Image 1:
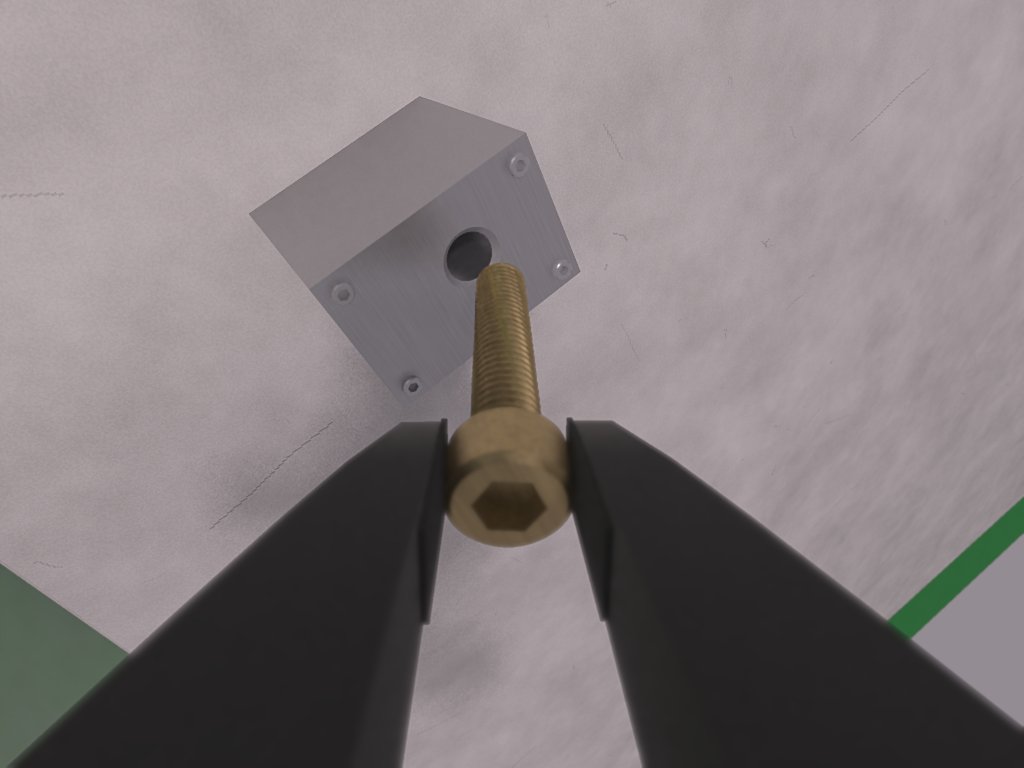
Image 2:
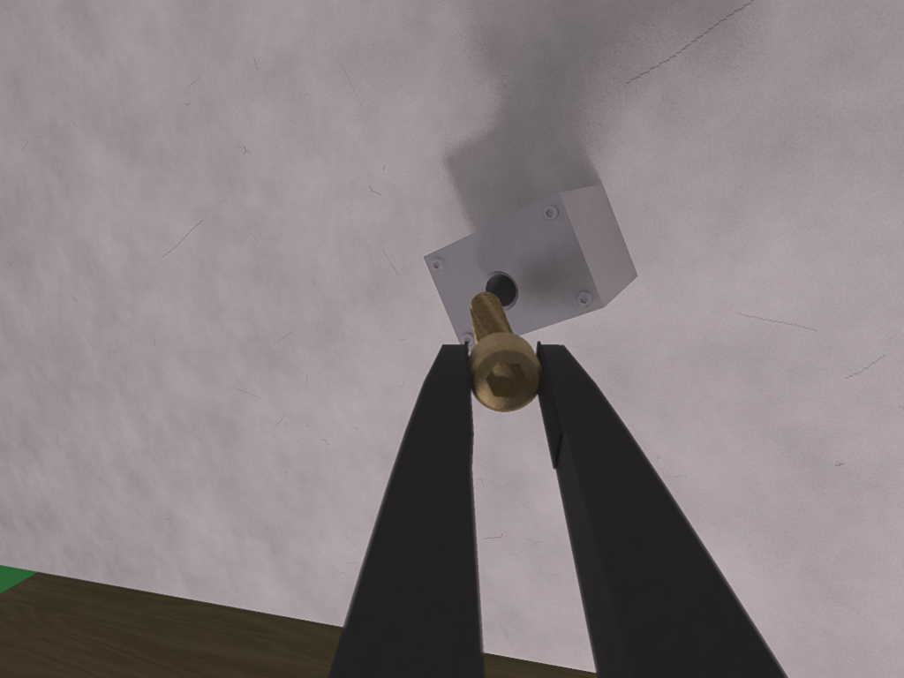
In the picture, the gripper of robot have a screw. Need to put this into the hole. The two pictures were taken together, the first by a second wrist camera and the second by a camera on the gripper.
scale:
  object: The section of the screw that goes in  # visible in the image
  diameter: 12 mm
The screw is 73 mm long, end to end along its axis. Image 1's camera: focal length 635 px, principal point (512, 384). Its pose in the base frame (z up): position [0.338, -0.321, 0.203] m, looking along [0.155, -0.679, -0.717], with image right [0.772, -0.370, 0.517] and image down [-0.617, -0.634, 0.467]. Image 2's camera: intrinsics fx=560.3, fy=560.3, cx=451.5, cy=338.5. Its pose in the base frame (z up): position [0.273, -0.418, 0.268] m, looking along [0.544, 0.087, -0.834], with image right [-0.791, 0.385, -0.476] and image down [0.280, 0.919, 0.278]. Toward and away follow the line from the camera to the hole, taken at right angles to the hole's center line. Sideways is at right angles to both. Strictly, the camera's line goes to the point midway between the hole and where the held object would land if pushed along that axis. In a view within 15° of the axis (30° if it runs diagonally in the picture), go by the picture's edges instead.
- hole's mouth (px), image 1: (472, 258)
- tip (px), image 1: (500, 284)
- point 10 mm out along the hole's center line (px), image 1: (491, 271)
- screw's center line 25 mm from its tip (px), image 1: (502, 336)
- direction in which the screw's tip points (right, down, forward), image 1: [-0.03, -0.55, 0.83]
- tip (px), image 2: (485, 306)
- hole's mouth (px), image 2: (498, 291)
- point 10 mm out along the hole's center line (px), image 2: (488, 296)
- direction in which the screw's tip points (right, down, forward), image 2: [-0.02, -0.31, 0.95]
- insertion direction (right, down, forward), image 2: [0.48, -0.28, 0.83]
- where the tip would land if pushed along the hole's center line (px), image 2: (506, 295)
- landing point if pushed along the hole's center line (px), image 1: (461, 257)

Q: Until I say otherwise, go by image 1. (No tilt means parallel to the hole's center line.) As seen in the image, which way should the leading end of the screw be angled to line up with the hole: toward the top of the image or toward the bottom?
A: bottom

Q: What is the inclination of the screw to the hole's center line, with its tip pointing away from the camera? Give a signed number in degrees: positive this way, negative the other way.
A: 23

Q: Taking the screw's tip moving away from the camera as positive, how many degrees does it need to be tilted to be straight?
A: -23°

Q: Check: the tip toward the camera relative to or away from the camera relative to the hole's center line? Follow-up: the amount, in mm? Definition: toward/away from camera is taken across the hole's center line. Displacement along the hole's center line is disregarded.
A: 3.2 mm toward
